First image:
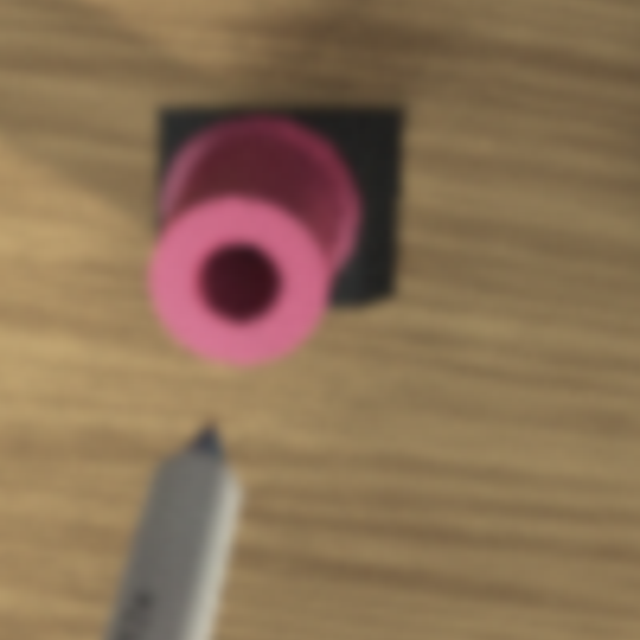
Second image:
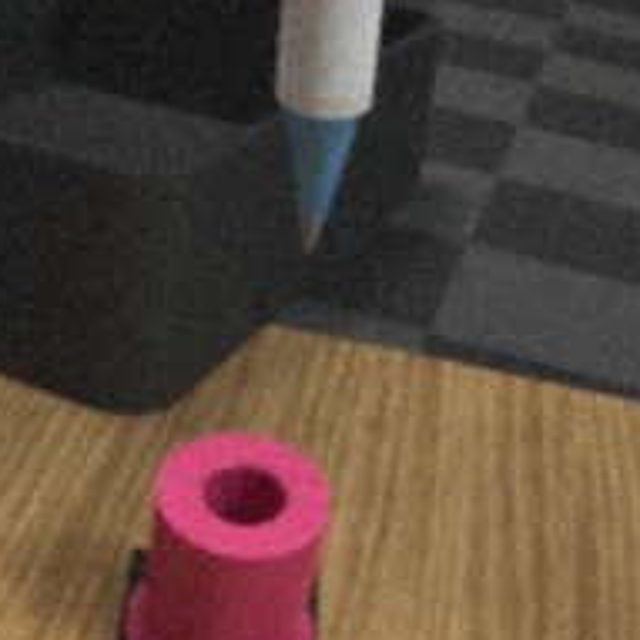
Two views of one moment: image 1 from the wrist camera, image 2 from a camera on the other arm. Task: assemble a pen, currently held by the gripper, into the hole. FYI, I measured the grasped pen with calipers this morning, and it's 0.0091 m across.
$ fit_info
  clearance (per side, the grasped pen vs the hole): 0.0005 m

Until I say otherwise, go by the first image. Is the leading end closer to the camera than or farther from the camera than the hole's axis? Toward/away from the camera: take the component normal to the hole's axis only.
farther
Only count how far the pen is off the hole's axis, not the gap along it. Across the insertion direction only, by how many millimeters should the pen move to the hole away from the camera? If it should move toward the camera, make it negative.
-2 mm
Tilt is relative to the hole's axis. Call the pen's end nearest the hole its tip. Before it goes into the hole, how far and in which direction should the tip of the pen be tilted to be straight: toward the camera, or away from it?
2.4° toward the camera
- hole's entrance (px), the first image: [238, 282]
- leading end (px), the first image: [211, 424]
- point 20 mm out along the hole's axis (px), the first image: [219, 348]
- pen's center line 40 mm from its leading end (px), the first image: [168, 590]
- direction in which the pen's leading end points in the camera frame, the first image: [0.04, -0.49, 0.87]
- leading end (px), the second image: [307, 249]
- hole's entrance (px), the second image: [243, 493]
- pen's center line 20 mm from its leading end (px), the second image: [325, 74]
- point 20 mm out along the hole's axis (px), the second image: [265, 361]
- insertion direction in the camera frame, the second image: [0.01, 0.75, 0.66]
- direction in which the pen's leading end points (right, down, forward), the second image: [0.05, 0.76, 0.64]
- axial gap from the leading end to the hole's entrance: 34 mm
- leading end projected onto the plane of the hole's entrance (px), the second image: [265, 490]
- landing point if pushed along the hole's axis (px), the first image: [245, 303]
